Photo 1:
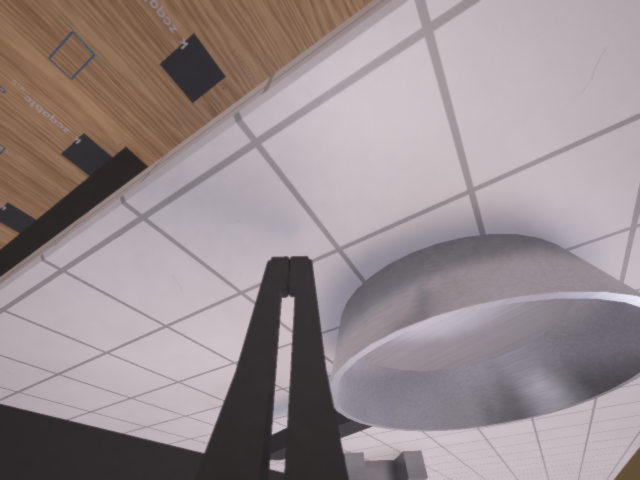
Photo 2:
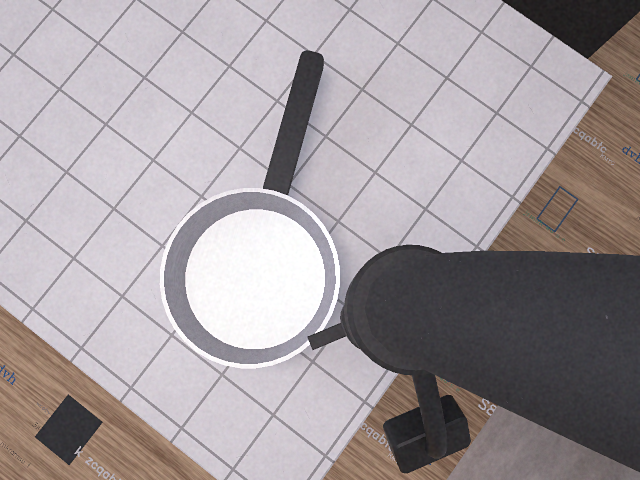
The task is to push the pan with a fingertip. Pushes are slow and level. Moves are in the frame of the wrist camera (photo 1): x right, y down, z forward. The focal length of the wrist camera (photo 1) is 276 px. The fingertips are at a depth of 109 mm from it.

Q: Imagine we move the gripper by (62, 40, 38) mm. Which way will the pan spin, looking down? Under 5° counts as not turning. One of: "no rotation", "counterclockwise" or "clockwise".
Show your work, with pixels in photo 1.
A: The push goes from (290, 261) to (413, 331).
In photo 1, it goes mostly right.
The center of mass is at (444, 346). Projected to the push's height, it's at (446, 350).
The push's line passes through the center of mass.
Pushing right, through the center of mass, slides it with almost no turn.
Answer: no rotation

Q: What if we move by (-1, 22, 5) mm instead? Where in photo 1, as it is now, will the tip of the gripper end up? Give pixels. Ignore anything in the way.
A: (289, 312)

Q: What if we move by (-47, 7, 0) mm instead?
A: (172, 278)

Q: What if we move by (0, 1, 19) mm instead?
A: (293, 259)

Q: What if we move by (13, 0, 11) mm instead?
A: (321, 259)

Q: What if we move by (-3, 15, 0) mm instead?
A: (283, 299)
